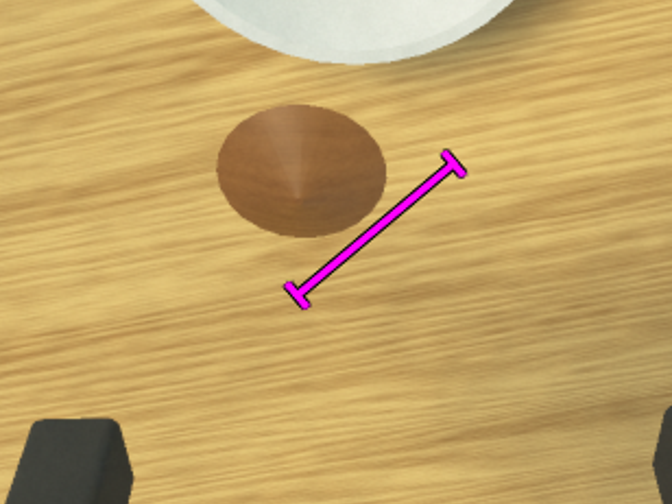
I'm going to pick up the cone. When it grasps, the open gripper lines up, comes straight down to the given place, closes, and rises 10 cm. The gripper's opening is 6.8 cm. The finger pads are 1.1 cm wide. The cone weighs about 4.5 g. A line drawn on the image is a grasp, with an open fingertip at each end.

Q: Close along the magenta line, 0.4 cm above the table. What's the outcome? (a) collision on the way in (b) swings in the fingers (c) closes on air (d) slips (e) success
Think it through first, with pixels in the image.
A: Open fingertips: (297, 295) and (453, 163)
Way in: clear.
Between the pads: nothing. They close 0.3 cm short of it.
Answer: c
